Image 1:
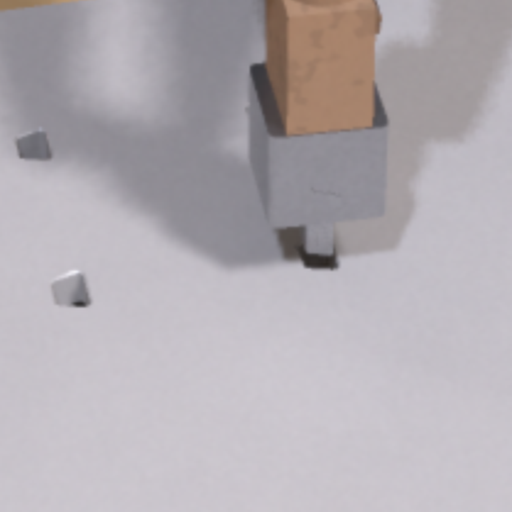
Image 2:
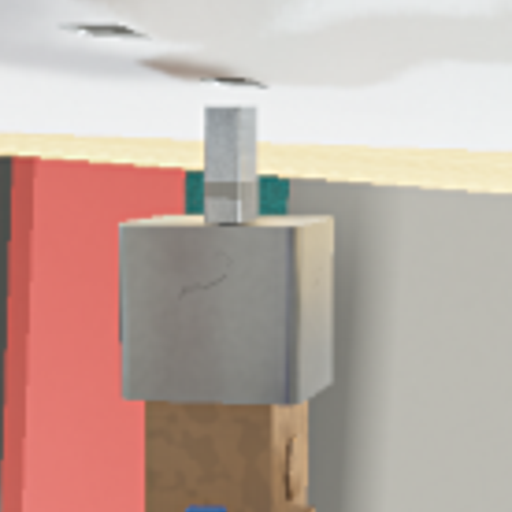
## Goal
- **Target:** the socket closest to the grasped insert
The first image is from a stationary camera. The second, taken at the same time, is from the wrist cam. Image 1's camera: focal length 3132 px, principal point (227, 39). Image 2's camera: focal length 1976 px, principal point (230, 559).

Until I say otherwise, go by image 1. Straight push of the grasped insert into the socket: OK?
Not yet. Swing the grasped insert's tail end 3 deg left and 4 deg away from the camera, pivoting on its tip. Then slide it straight in.
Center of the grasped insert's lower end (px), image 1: (315, 240)
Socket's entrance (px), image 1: (317, 253)
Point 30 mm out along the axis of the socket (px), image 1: (309, 38)
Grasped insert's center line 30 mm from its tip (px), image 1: (319, 33)
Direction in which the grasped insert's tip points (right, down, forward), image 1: [0.00, 0.82, 0.58]
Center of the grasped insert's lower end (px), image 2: (229, 106)
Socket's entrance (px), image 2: (233, 82)
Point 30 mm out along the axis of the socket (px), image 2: (213, 480)
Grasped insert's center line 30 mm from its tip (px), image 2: (228, 499)
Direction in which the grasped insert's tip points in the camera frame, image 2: [0.00, -0.98, -0.21]
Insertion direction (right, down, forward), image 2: [0.05, -0.99, -0.15]
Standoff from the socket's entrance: 1.7 mm
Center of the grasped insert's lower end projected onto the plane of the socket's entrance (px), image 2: (230, 82)
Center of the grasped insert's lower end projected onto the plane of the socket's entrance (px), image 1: (315, 252)
